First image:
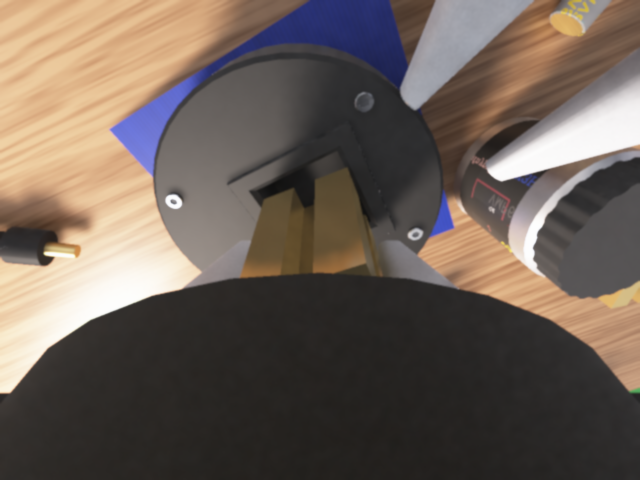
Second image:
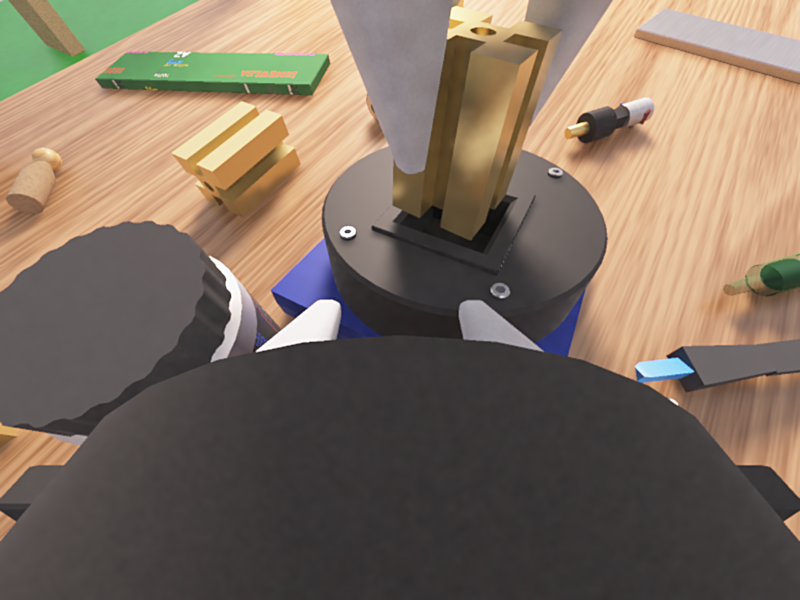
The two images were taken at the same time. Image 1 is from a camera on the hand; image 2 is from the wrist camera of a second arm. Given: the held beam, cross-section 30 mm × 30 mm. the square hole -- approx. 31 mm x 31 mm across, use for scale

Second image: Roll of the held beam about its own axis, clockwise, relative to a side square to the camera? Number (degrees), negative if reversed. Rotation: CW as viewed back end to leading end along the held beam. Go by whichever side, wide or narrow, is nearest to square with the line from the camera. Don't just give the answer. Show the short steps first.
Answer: Across its leading end, its midline runs from (414, 184) to (489, 215)
Square to the camera, that would run from (409, 192) to (493, 206)
So it's rolled about 21° clockwise
Answer: 21
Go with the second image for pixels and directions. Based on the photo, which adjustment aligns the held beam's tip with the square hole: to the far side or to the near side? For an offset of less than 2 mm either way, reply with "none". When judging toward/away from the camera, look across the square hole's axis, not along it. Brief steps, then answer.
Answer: The second image: leading end at (450, 199), square hole at (457, 209)
The first image: leading end at (321, 219), square hole at (316, 209)
Let g be the gap along the axis, d the offset away from the second image's camera, and s the offset to the right in the second image
s ≈ -2.9 mm
In the second image it looks 3.0 mm out along the axis: 0.81 g + 0.59 d + 0.01 s = 3.0
In the first image it looks 1.7 mm across the axis (right is positive): -0.72 d - 0.69 s = 1.7
Solving: g = 3.4 mm, d = 0.4 mm
Answer: none
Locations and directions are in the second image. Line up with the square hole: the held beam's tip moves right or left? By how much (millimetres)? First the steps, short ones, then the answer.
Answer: Leading end at (450, 199), square hole at (457, 209)
Gap along the axis ≈ 3.5 mm
Pushed straight in, it lands at (449, 207)
Its miss has a component of 8.0 px left
Scale that way ≈ 2.78 px/mm
Offset = 8.0 / 2.78 = 2.9 mm
Answer: 2.9 mm right
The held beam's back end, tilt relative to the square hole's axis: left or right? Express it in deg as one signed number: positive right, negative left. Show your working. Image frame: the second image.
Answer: Leading end at (450, 199)
30 mm back along its center line: (467, 110)
If it were straight, that would be at (463, 109)
The difference has a component of 4.7 px right
At about 3.55 px/mm, that's 4.7 / 3.55 = 1.3 mm
Its back end leans asin(1.3 / 30) = 2° that way, so its leading end points left
Answer: 2
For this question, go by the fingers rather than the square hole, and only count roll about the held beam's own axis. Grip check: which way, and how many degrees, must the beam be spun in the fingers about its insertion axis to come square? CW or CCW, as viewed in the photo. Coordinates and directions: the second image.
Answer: CW 22°
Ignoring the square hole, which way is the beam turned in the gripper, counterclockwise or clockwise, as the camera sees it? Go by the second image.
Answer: It's turned counterclockwise in the gripper.
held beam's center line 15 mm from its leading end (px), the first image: (321, 244)
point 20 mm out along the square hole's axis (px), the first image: (317, 243)
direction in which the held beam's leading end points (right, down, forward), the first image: [0.00, -0.57, 0.82]
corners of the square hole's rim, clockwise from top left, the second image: (436, 176), (512, 199), (483, 249), (399, 220)
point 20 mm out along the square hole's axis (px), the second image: (466, 156)
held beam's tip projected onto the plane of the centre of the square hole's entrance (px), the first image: (321, 214)
